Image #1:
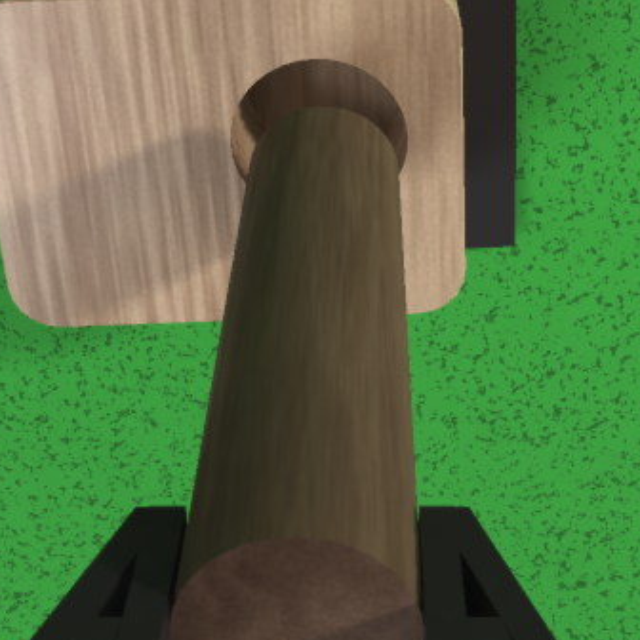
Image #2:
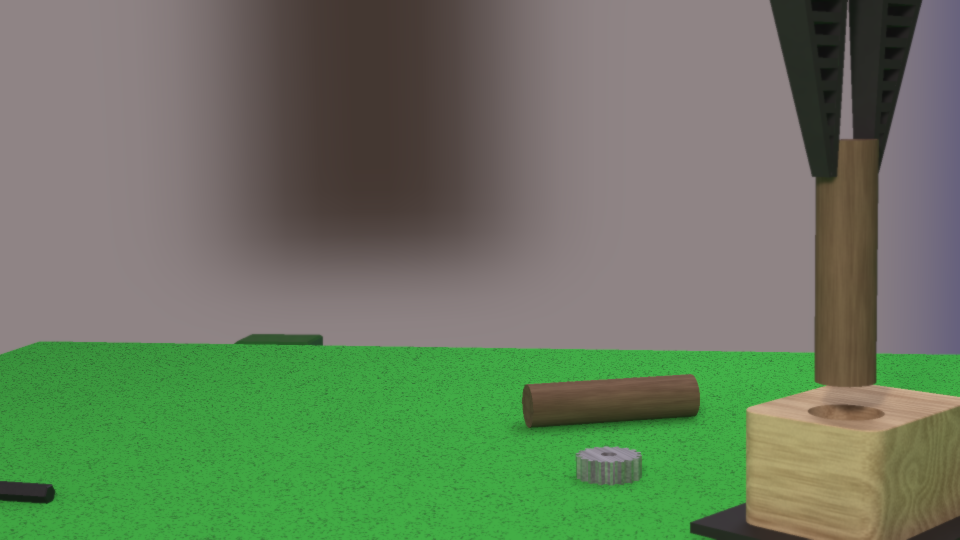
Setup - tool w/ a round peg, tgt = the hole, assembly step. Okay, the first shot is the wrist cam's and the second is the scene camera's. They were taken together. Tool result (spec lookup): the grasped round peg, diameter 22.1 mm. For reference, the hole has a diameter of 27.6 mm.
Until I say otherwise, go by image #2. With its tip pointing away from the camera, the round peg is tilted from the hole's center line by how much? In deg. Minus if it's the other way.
0
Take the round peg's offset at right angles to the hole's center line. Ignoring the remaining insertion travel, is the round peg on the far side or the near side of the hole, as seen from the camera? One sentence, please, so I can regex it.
It is on the near side.
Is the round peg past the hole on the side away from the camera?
No
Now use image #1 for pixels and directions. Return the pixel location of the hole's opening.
[319, 141]
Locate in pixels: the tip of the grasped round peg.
[324, 174]
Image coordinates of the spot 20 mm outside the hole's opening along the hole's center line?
[314, 201]
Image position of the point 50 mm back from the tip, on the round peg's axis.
[312, 374]
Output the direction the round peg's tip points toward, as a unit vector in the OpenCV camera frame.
[0.00, -0.43, 0.90]
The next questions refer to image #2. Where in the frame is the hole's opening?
[845, 412]
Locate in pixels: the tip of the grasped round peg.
[845, 381]
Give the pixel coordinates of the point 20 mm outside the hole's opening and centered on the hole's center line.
[846, 358]
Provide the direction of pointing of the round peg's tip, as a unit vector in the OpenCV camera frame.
[0.02, 0.99, 0.11]
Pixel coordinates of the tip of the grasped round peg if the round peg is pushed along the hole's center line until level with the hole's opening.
[844, 412]
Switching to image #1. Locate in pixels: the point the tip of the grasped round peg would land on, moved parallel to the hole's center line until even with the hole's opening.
[326, 140]
